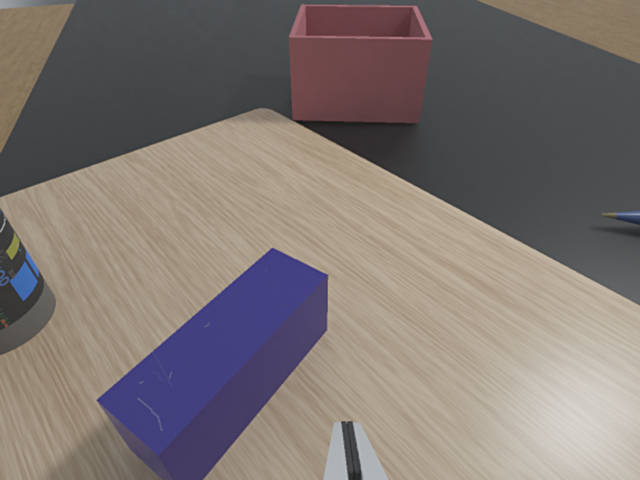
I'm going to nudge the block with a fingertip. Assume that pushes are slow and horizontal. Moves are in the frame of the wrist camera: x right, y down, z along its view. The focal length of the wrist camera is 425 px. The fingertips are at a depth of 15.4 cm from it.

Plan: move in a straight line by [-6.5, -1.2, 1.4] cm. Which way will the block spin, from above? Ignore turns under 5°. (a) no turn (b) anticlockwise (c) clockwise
c

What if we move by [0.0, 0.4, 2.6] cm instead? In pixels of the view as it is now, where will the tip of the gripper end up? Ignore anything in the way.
[341, 416]

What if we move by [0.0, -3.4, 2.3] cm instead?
[343, 326]

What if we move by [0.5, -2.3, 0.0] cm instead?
[361, 370]

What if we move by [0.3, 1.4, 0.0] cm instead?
[354, 471]

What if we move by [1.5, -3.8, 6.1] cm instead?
[368, 304]

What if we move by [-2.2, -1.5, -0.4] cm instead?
[284, 396]

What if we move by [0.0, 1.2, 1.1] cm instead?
[345, 451]
